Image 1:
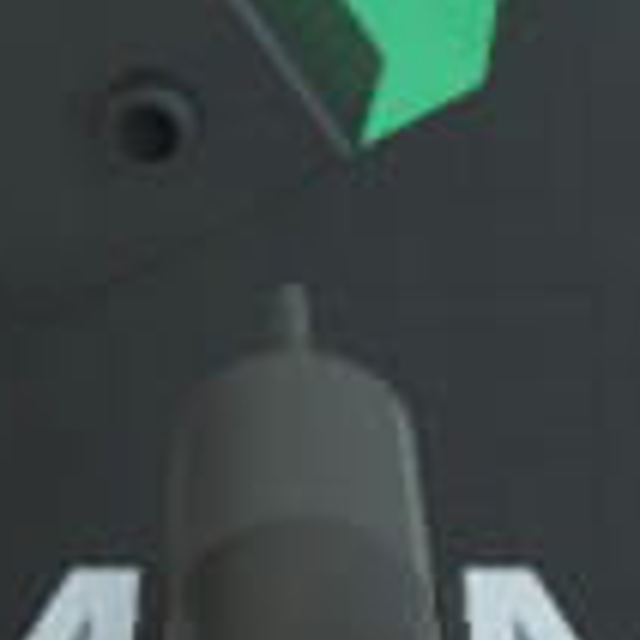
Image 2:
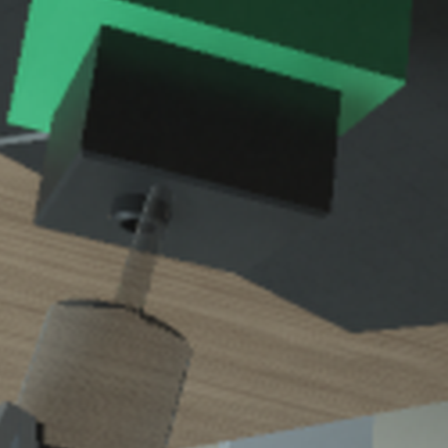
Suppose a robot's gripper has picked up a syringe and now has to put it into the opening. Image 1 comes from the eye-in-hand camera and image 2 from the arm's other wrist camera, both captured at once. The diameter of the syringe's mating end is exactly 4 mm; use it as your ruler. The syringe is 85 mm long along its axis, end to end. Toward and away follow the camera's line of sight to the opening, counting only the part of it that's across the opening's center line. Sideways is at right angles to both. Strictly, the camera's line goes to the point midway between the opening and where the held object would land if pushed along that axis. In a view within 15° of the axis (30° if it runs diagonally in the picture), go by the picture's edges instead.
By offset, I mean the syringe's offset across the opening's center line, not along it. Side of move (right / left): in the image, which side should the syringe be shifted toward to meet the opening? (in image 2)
Left
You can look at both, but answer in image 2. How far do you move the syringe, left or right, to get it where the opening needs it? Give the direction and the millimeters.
2.7 mm left
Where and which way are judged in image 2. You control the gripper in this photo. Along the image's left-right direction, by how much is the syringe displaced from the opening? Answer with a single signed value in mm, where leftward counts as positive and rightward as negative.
-2.7 mm
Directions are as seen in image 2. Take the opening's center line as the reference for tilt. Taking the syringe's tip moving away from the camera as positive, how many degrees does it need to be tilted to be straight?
-8.0°
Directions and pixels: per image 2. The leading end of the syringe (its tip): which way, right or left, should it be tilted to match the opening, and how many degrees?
Left, 7.6°
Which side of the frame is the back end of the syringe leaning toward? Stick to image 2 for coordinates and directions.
Left
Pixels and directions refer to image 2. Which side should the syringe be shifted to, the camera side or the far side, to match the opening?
The far side, 19.3 mm.
